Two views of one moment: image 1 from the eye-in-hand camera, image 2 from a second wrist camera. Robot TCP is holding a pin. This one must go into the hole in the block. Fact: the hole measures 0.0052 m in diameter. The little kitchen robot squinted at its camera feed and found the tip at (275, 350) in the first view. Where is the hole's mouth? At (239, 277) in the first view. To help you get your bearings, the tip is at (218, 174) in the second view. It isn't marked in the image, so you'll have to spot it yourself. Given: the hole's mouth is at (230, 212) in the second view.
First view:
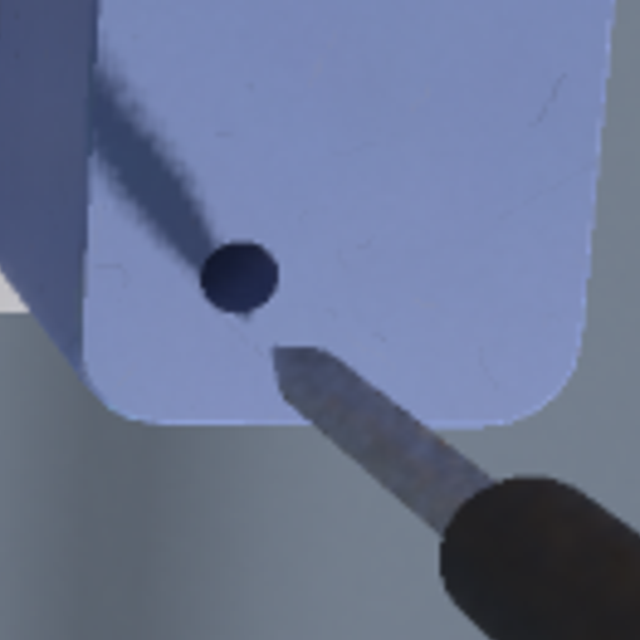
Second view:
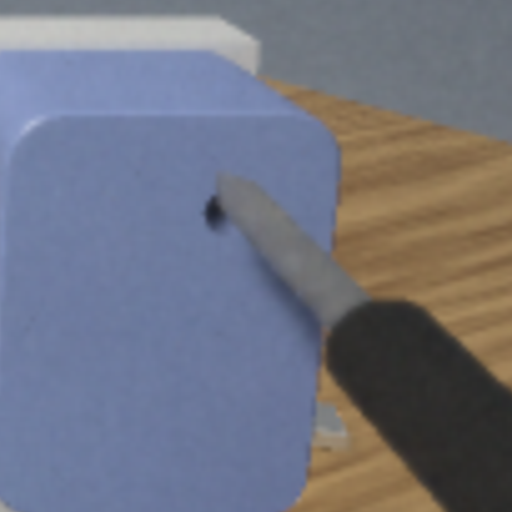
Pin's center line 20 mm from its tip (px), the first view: (397, 450)
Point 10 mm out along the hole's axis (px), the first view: (293, 327)
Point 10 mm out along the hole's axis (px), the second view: (268, 248)
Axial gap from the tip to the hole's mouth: 1.5 mm
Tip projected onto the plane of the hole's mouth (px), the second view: (212, 169)
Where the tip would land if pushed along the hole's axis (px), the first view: (267, 342)
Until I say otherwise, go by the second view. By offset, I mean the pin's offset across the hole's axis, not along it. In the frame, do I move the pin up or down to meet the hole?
down
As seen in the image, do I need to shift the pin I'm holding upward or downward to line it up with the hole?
downward
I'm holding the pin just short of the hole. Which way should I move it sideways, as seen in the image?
Right.
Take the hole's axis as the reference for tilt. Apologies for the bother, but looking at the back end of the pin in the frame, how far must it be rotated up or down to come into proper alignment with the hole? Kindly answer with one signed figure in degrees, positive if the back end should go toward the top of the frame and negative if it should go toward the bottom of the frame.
+3°
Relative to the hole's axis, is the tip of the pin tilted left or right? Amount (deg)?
0°
